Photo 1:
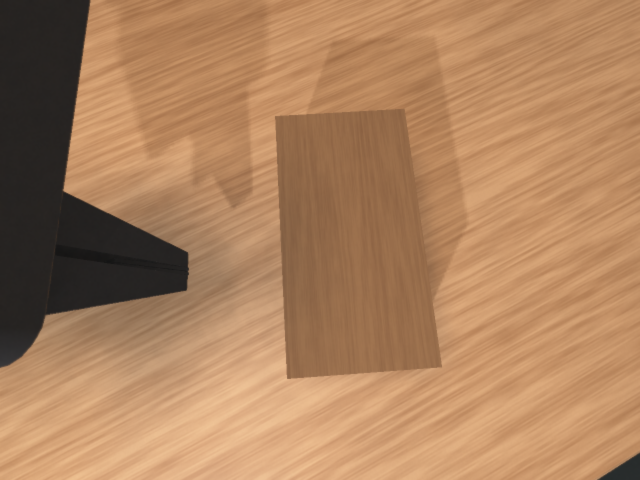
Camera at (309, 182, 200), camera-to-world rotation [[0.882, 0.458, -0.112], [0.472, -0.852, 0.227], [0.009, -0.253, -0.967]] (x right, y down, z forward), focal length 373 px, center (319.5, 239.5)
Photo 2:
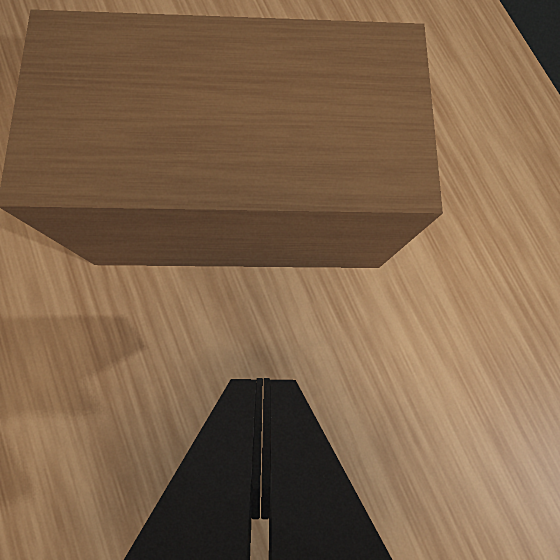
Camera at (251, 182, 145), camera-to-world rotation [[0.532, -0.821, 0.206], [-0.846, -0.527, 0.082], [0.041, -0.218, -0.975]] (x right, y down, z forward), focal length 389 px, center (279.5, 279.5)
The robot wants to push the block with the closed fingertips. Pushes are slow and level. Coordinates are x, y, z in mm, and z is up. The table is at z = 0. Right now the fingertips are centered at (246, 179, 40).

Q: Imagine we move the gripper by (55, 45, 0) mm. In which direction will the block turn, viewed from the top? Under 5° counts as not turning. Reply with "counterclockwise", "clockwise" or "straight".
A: straight

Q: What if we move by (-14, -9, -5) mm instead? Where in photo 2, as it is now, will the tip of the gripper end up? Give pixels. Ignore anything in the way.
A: (261, 458)

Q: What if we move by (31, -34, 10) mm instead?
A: (448, 358)
